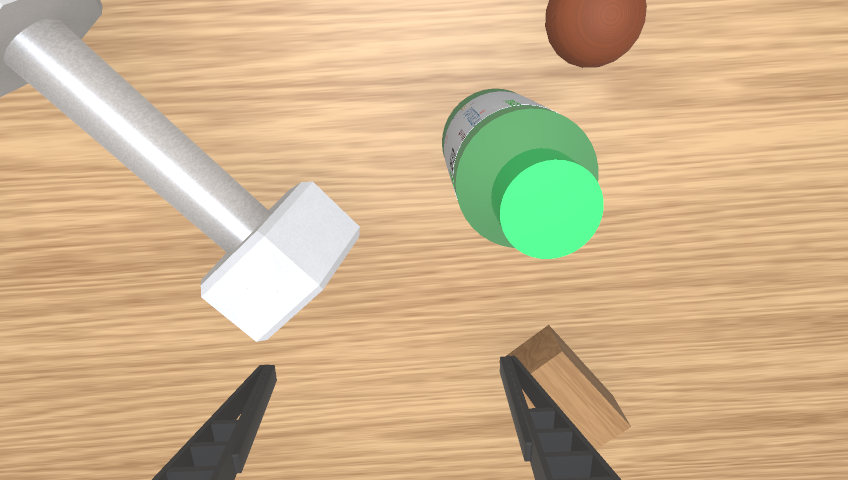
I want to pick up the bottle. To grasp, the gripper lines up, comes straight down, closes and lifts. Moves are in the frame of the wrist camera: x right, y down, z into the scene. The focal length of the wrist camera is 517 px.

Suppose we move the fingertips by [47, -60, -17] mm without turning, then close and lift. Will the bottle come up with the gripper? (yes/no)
yes

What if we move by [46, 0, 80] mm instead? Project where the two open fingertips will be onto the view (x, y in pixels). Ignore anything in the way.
[416, 330] and [568, 325]

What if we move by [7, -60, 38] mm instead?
[320, 202] and [503, 196]

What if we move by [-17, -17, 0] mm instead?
[225, 321] and [449, 314]

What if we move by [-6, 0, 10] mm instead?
[266, 364] and [477, 357]
